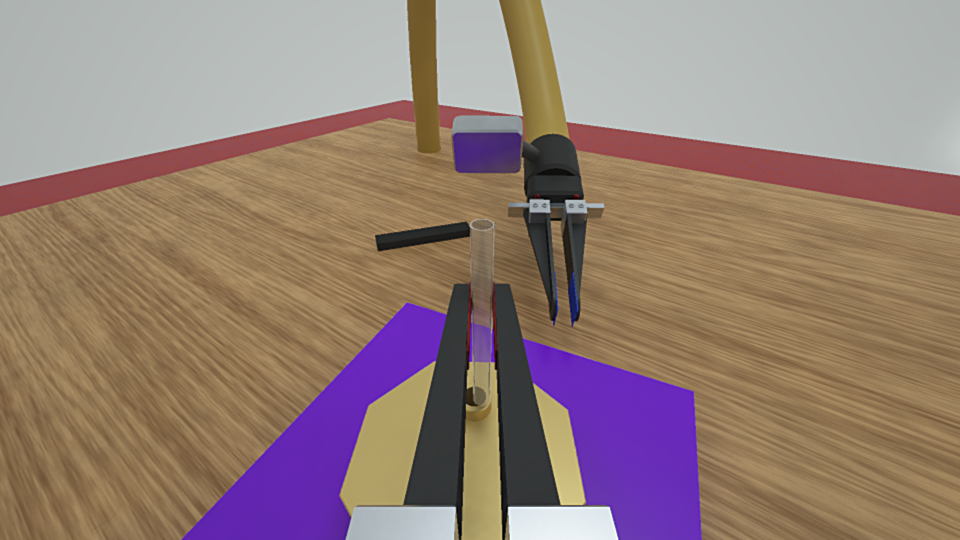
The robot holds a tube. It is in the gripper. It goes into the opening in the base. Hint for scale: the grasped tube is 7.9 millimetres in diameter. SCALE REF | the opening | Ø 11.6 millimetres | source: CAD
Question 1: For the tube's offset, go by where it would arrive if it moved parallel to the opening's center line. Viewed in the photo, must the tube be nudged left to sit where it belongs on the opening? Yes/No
Yes

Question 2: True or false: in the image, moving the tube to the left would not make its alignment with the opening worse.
True

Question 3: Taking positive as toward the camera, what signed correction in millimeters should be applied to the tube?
-5.4 mm

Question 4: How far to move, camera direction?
5.4 mm away from the camera.

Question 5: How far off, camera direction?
5.4 mm too close to the camera.
